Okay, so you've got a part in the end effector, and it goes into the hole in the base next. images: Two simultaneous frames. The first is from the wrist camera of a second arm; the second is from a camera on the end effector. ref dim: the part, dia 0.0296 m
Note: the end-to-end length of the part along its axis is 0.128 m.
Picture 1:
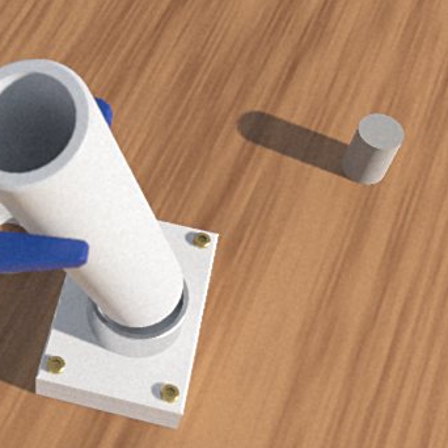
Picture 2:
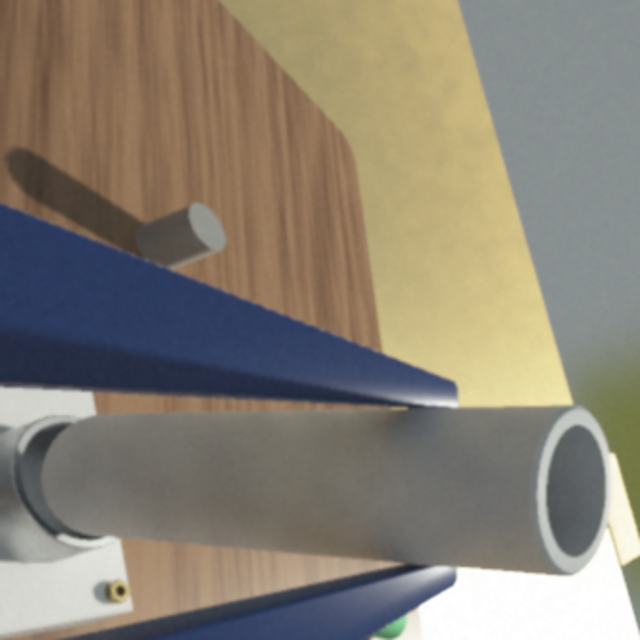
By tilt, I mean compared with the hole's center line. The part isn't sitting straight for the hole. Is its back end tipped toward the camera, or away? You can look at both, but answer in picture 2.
Toward

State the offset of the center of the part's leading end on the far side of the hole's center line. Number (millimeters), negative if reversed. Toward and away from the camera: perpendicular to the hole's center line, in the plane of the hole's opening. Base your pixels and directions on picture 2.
-1.3

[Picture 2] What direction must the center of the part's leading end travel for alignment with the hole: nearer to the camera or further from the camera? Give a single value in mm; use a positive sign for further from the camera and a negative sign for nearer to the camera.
1.3
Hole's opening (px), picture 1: (139, 294)
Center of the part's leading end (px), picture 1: (138, 283)
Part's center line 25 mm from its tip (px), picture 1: (123, 262)
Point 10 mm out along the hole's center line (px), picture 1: (142, 279)
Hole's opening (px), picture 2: (81, 480)
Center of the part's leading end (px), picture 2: (108, 474)
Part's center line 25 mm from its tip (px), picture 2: (176, 477)
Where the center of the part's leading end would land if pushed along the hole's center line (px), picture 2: (78, 485)
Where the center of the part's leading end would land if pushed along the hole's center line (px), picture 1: (135, 296)

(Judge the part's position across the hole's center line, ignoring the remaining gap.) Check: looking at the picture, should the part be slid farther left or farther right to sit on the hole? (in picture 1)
Farther right

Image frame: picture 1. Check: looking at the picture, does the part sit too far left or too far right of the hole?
Too far left
